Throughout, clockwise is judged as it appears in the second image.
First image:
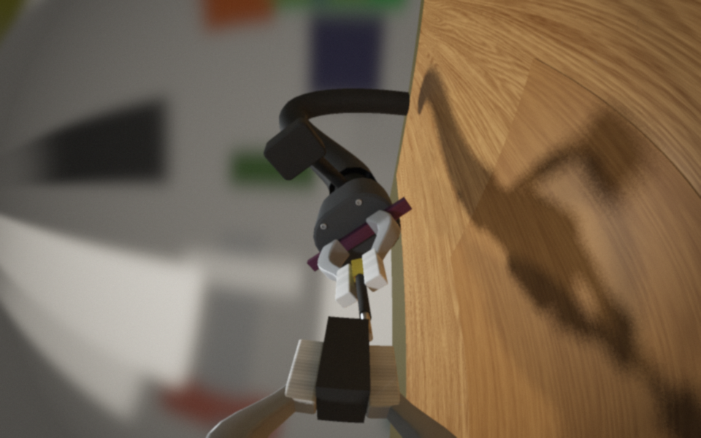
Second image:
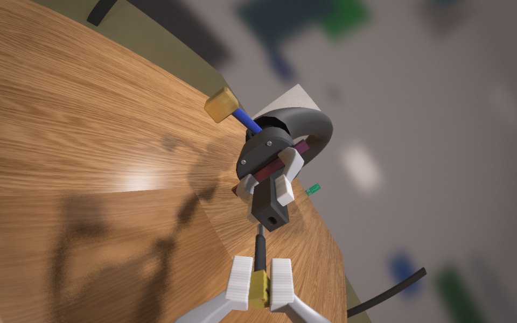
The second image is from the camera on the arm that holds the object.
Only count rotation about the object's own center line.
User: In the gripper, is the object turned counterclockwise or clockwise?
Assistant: Counterclockwise
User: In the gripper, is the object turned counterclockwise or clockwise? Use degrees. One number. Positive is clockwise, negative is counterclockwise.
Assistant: -23
